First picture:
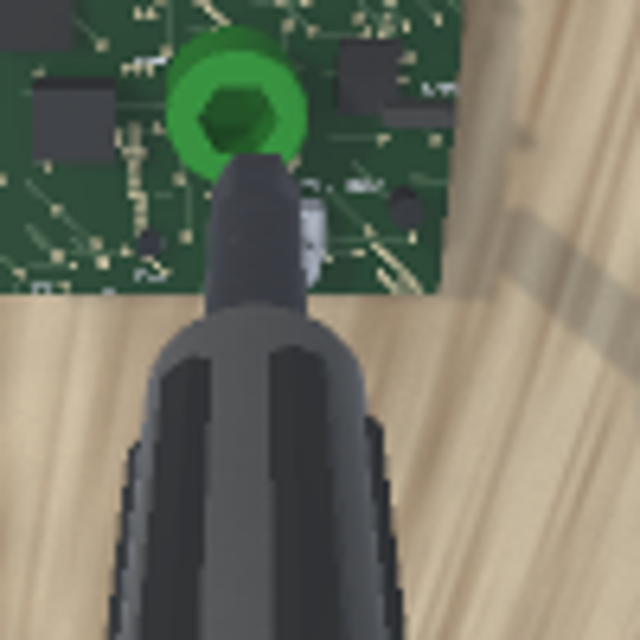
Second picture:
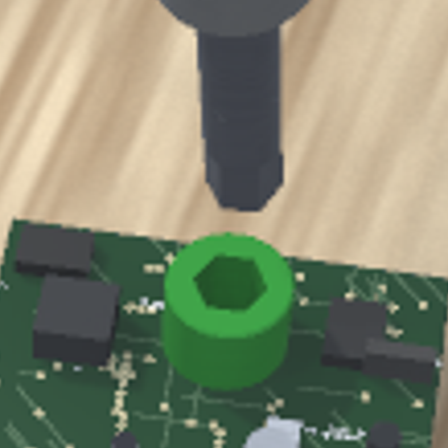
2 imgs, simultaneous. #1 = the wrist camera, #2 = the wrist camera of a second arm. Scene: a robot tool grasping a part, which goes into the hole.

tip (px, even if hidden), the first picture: [256, 185]
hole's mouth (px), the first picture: [238, 120]
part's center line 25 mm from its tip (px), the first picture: [256, 305]
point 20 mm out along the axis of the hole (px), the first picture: [250, 178]
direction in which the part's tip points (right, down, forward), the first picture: [0.00, -0.55, 0.84]
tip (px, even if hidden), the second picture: [244, 185]
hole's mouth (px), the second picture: [230, 283]
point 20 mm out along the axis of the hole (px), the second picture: [240, 184]
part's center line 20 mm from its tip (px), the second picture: [240, 84]
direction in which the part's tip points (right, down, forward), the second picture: [0.10, 0.37, 0.92]
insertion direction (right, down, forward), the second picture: [0.02, 0.44, 0.90]
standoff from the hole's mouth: 20.6 mm
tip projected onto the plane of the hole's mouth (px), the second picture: [233, 287]
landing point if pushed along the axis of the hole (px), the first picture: [242, 124]
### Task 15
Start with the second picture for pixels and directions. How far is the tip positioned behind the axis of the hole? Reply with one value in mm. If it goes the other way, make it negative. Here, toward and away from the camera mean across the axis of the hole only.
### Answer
-0.6
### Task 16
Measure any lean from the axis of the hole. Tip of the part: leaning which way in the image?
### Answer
Right
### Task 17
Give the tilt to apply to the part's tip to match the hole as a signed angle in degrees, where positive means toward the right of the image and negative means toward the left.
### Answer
-4°
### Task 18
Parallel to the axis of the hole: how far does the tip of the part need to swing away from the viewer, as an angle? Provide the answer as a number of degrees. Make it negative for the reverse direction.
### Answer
-5
